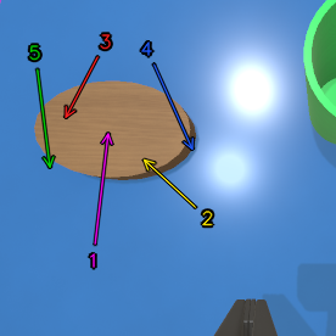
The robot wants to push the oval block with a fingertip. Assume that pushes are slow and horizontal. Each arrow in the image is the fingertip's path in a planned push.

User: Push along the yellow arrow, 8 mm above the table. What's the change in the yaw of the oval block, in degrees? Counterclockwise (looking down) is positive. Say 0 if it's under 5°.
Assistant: 0
